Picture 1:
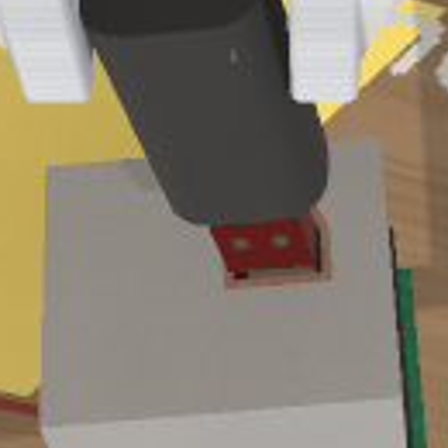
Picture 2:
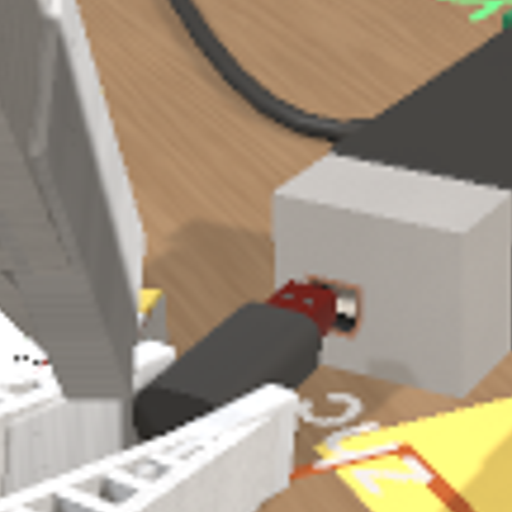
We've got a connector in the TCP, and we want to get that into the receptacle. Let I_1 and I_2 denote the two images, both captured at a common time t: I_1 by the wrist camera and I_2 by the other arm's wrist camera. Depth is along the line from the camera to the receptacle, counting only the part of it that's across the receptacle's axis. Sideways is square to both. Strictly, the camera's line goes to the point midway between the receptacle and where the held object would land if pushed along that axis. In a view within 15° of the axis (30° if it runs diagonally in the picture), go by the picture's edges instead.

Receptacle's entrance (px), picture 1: [276, 240]
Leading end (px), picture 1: [272, 234]
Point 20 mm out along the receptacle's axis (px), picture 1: [254, 128]
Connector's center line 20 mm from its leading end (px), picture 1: [230, 126]
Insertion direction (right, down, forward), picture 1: [0.07, 0.55, 0.83]
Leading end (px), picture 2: [313, 306]
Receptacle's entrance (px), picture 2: [334, 307]
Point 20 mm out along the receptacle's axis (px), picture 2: [267, 361]
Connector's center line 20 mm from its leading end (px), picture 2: [254, 359]
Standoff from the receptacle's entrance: 6 mm
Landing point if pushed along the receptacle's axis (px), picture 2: [333, 291]
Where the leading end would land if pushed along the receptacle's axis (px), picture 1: [279, 266]
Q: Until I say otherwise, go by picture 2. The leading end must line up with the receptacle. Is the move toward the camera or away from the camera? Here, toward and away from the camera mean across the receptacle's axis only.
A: Away
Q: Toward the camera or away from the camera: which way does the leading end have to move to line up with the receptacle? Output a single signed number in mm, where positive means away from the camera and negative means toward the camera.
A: 2
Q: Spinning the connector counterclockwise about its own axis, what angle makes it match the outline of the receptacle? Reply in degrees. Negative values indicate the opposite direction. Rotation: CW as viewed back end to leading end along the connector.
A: 3.3
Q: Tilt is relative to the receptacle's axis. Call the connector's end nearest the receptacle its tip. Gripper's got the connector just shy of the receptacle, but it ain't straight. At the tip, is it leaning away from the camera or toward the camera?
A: Away
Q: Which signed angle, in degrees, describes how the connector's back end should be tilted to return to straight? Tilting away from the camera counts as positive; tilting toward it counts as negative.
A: +4.9°
